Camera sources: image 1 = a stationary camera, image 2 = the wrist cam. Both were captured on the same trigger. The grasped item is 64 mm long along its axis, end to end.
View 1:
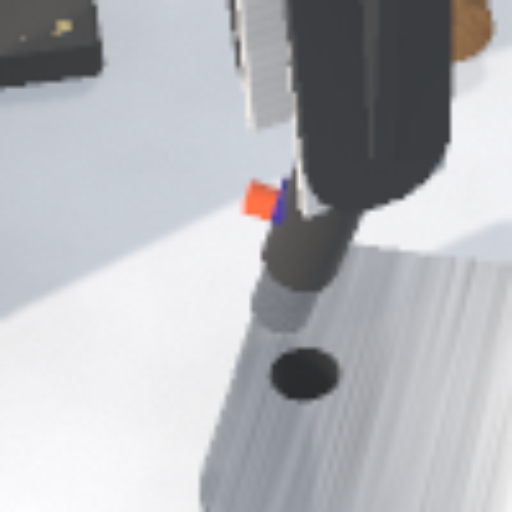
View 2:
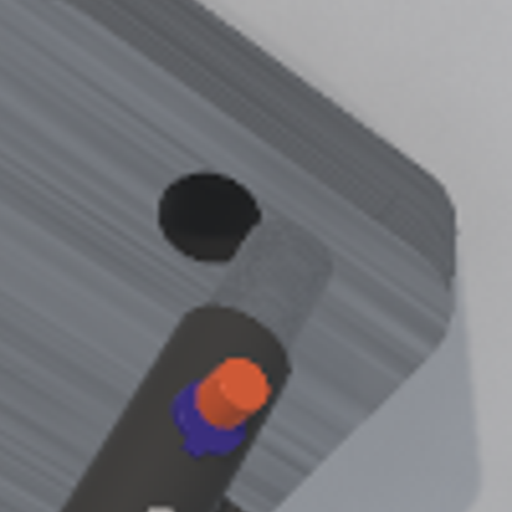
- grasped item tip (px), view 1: (280, 308)
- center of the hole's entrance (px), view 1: (305, 374)
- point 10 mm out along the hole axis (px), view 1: (302, 330)
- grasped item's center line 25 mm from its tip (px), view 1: (315, 221)
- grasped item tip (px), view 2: (290, 256)
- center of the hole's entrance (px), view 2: (209, 218)
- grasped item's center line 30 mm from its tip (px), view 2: (167, 464)
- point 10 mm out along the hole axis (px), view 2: (195, 271)
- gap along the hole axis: 6.0 mm
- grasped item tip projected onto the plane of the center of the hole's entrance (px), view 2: (296, 224)
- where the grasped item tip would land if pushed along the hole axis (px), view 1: (282, 334)
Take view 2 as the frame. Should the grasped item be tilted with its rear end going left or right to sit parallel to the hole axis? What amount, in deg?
right, 14°
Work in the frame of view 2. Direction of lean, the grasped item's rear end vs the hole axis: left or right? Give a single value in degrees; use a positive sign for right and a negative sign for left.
-14
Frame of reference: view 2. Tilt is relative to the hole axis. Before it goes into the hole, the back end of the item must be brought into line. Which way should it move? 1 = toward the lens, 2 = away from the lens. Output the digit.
1
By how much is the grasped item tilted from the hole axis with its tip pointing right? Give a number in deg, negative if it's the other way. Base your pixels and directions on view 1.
-14
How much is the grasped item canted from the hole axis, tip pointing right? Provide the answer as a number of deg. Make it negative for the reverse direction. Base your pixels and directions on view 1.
-14
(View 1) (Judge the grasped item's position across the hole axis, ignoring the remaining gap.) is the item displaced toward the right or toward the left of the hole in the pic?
toward the left
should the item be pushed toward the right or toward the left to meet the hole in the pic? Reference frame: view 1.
toward the right
